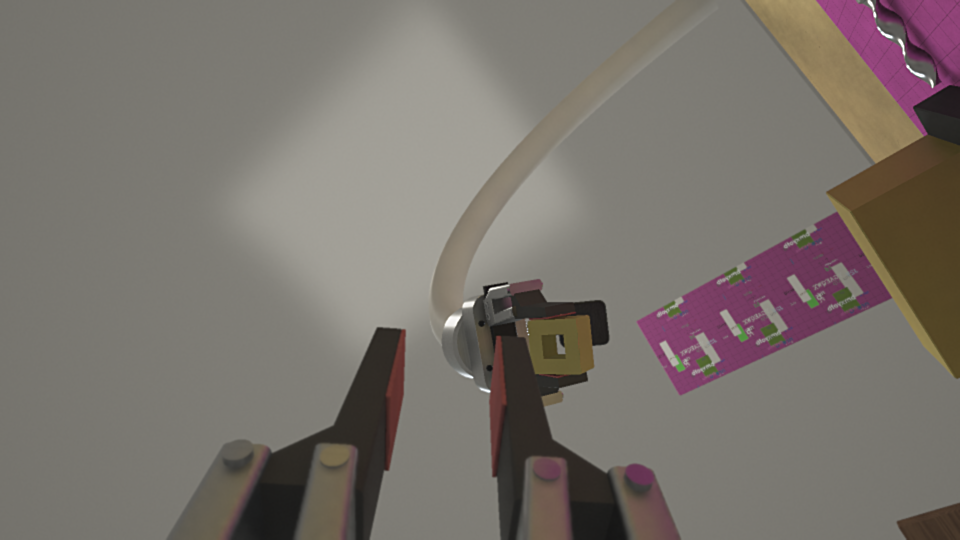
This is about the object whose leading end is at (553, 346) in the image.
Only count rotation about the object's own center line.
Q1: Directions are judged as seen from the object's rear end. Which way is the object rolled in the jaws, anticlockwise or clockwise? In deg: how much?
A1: anticlockwise, 4.6°
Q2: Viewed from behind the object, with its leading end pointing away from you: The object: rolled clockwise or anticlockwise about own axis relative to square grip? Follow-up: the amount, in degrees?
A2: anticlockwise, 4.6°
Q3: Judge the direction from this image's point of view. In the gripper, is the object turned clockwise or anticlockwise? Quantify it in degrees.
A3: clockwise, 4.6°
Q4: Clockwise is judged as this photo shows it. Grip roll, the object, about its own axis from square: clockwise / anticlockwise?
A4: clockwise
